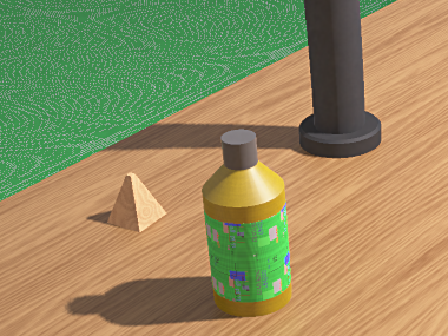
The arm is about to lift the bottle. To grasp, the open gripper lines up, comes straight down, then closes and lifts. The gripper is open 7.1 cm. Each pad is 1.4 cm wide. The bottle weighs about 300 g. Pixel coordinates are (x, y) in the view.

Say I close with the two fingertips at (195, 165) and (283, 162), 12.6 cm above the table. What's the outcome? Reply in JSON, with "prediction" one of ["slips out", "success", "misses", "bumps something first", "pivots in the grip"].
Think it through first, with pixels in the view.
Way in: clear.
The fingers overlap it by 2.5 cm from their tips.
Width at the pads: 2.8 cm
Once gripped, the pads press on it head-on.
Weight: about 300 g
Center of mass: (247, 233), 0.1 cm horizontally from the middle of where it's gripped
The pads can hold that.
Answer: {"prediction": "success"}
